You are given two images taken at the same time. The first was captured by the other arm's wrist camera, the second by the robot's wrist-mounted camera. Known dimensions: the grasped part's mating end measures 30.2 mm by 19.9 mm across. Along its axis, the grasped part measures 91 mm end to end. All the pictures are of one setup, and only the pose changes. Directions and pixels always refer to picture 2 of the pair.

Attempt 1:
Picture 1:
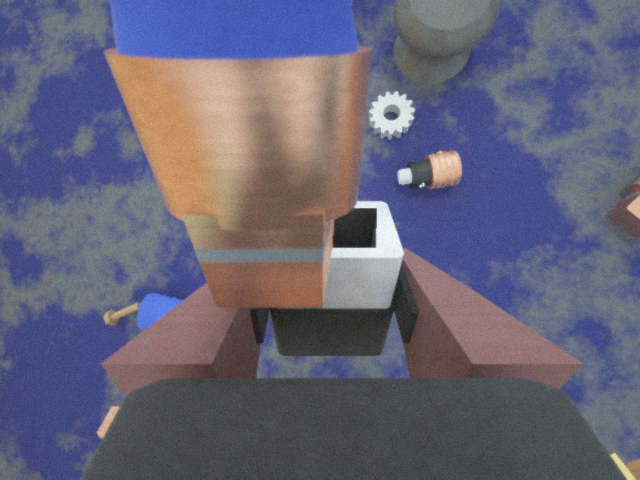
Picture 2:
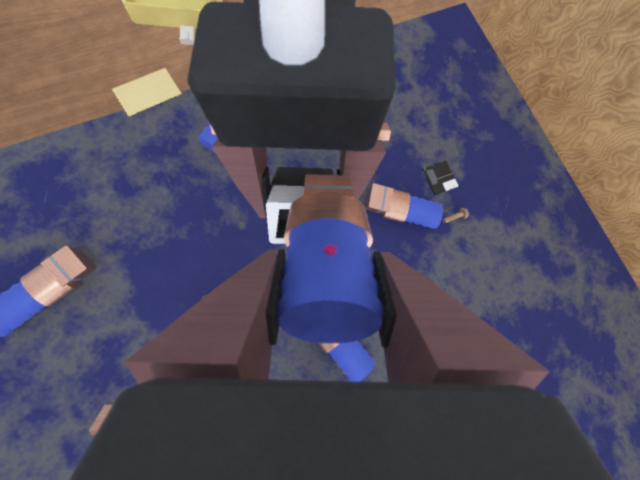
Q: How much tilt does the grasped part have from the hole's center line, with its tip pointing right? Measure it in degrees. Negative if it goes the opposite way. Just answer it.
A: 0
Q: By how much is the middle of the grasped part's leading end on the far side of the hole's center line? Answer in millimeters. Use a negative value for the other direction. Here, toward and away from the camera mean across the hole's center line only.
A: -26
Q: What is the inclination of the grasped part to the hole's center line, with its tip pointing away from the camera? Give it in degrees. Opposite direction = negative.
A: 0
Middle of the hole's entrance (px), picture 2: [300, 224]
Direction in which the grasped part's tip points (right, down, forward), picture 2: [0.01, -0.58, 0.81]
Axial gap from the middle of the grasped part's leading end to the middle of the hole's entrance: 3 mm

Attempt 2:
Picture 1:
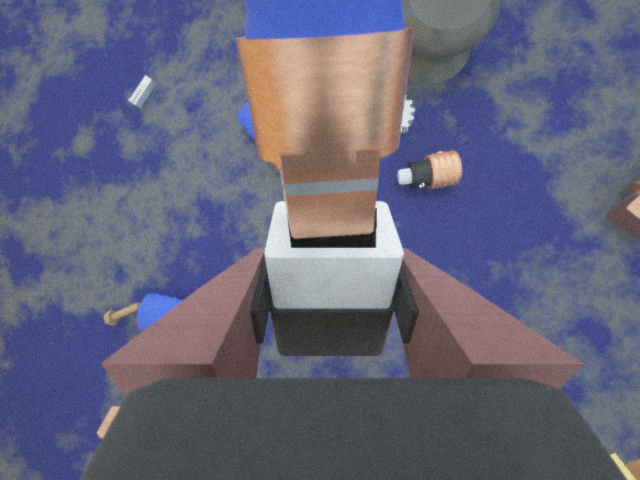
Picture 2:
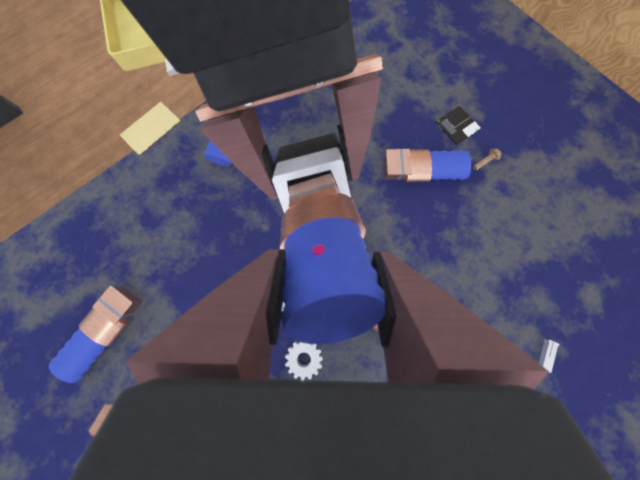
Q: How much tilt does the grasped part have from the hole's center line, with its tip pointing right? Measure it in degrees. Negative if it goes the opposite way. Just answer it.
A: -3
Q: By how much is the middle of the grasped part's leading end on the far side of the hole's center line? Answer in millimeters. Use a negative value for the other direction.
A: 0
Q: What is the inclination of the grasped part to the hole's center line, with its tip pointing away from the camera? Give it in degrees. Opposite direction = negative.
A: 1
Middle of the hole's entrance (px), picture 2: [313, 192]
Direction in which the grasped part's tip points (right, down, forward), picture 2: [-0.08, -0.55, 0.83]
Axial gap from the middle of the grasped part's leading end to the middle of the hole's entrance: 3 mm

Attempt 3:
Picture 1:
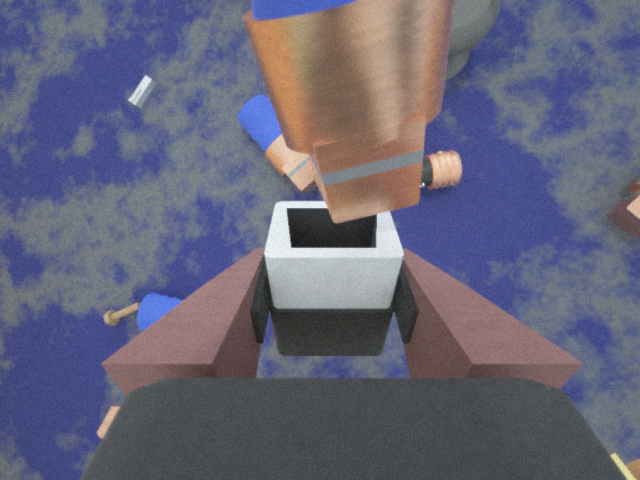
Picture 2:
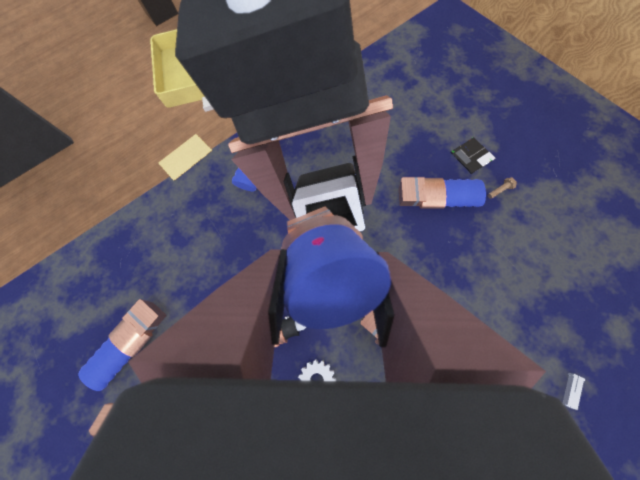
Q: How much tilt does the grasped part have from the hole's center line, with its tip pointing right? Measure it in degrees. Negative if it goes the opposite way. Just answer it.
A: -8
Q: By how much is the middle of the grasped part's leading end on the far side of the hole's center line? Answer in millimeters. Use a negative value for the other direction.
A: 4
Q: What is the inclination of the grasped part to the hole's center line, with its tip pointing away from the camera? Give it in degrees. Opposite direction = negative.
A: 15
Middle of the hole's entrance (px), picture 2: [329, 216]
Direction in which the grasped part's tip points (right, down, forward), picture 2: [-0.11, -0.25, 0.96]
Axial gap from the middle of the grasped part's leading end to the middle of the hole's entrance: 12 mm

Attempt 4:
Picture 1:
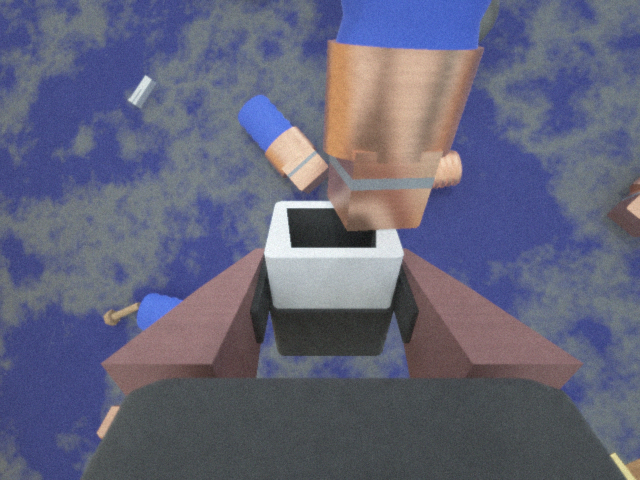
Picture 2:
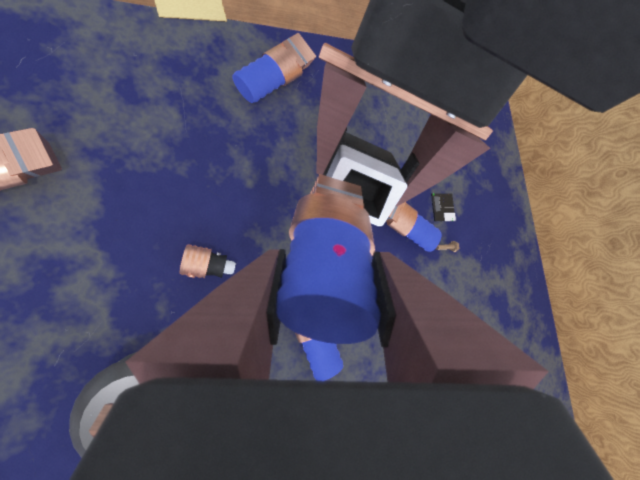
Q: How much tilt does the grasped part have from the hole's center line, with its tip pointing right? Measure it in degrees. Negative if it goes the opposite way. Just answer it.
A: 2
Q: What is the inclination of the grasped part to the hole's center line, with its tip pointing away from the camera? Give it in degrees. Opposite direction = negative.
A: 1
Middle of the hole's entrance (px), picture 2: [363, 194]
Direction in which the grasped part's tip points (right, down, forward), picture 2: [0.07, -0.55, 0.83]
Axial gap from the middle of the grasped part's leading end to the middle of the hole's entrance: 1 mm

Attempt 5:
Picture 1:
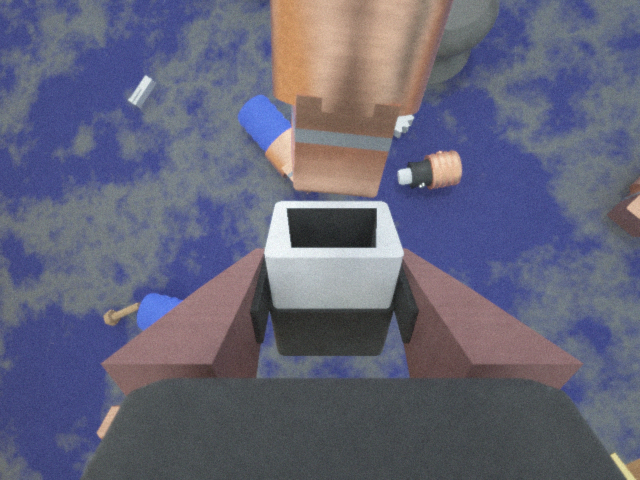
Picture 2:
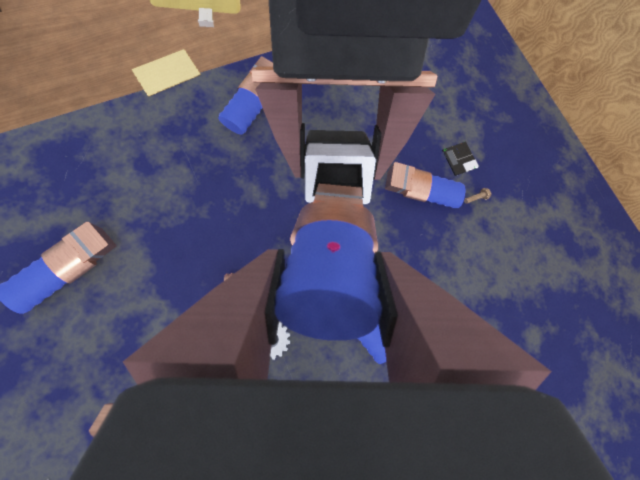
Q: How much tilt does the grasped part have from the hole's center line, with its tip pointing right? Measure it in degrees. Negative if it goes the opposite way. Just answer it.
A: 4
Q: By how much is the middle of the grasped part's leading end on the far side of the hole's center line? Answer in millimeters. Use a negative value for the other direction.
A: 6
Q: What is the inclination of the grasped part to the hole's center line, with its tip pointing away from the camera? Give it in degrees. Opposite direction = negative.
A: 5
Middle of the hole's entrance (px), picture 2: [339, 180]
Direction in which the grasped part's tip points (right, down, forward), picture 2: [0.10, -0.50, 0.86]
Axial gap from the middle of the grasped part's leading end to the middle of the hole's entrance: 14 mm

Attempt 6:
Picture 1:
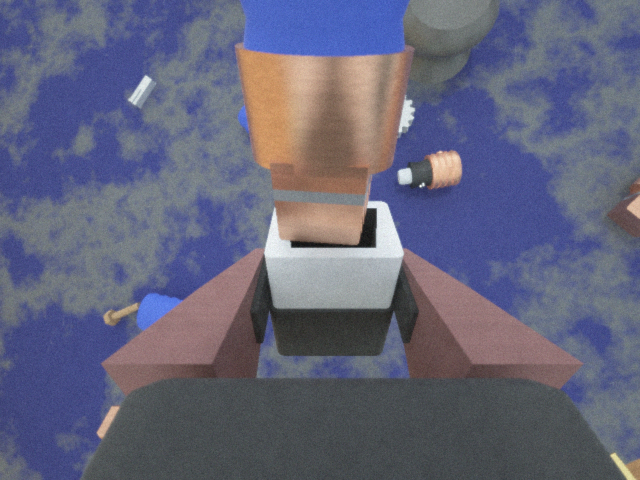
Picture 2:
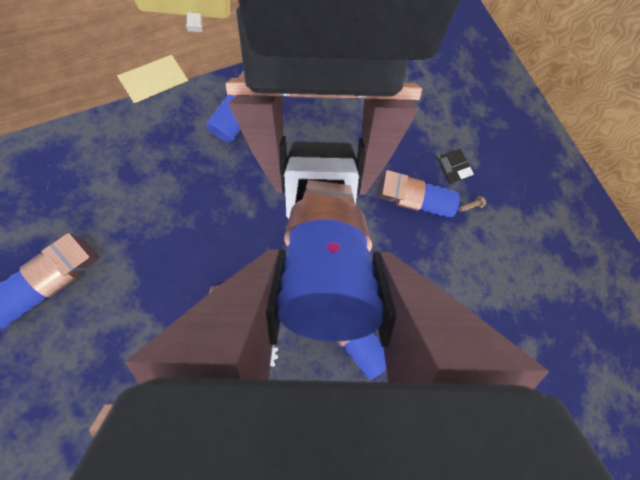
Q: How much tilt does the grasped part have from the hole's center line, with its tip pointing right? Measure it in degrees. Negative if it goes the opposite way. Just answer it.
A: 0
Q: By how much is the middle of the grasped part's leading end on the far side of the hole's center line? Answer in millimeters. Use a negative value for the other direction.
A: 0
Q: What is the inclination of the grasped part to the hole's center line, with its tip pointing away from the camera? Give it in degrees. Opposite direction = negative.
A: 3
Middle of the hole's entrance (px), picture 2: [321, 197]
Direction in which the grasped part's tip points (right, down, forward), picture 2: [0.01, -0.52, 0.85]
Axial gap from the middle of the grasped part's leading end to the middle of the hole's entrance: 1 mm
